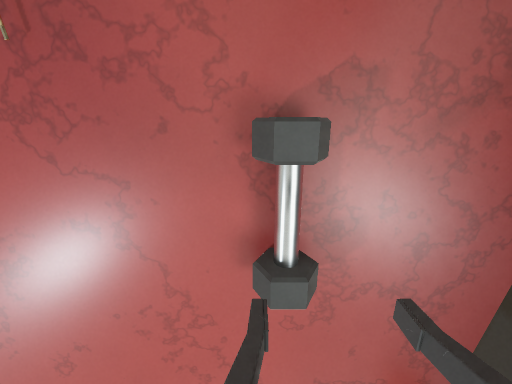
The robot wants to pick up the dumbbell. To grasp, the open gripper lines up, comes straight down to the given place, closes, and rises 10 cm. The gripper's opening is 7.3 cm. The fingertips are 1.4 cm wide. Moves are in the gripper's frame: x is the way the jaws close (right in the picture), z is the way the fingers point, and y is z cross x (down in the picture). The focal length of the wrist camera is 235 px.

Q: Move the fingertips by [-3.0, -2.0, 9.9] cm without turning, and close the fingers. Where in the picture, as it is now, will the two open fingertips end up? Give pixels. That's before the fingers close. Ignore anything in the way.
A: [230, 212] and [307, 212]

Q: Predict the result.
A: It's held firmly, and lifts cleanly.
